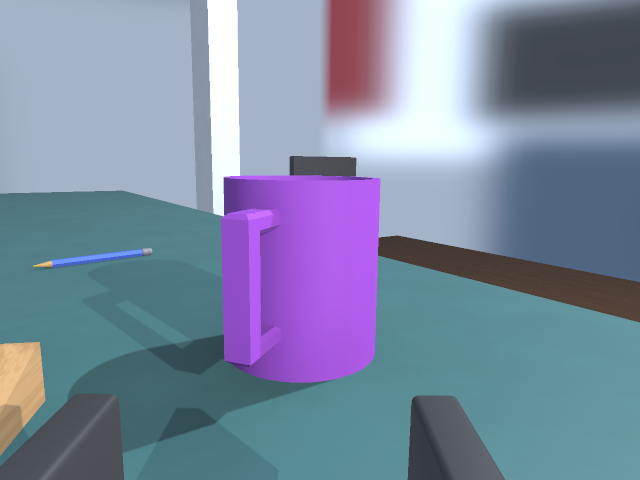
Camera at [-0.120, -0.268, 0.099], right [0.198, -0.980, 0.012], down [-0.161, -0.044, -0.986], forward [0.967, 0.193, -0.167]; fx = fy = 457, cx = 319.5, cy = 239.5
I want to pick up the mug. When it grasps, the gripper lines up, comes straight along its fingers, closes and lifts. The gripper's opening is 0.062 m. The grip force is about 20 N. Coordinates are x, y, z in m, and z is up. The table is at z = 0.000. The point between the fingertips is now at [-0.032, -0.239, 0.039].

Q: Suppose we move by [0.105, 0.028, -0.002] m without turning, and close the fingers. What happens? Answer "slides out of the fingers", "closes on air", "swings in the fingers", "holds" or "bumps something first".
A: holds

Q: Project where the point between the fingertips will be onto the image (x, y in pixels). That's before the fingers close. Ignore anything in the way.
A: [280, 301]

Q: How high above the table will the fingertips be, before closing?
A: 0.037 m

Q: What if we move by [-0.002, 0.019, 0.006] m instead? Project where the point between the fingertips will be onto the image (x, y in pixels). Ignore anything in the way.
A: [184, 408]

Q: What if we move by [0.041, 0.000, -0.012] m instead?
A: [308, 398]

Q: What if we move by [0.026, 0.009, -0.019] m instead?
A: [265, 441]

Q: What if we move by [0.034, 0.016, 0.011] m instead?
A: [249, 330]

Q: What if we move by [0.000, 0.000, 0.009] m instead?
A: [266, 401]

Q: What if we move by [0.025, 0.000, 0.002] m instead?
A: [295, 377]

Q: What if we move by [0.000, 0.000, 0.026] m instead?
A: [266, 327]
